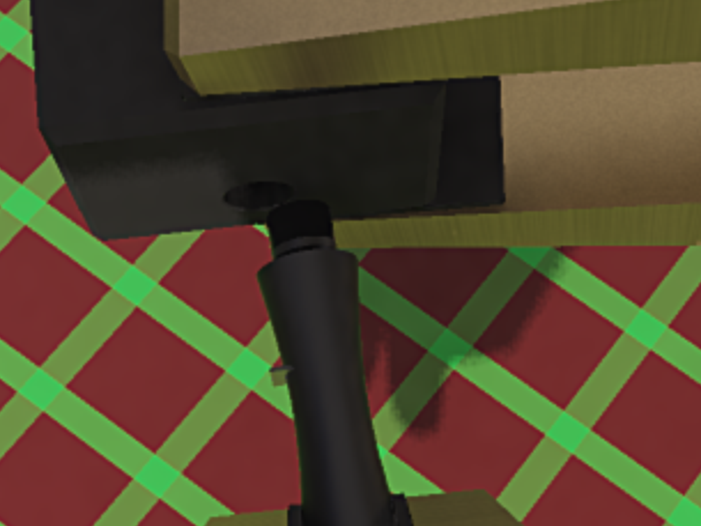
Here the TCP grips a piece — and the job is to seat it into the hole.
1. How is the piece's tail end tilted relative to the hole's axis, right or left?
Right
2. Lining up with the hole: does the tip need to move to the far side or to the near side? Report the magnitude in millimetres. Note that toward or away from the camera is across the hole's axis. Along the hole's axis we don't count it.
0.5 mm to the far side
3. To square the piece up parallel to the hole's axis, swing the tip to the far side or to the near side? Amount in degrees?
0°
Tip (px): [297, 212]
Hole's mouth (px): [259, 197]
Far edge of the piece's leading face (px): [298, 224]
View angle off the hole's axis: 67°
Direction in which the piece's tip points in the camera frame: [-0.16, -0.97, 0.19]
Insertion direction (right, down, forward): [-0.09, -0.98, 0.19]
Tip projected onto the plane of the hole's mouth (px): [295, 191]
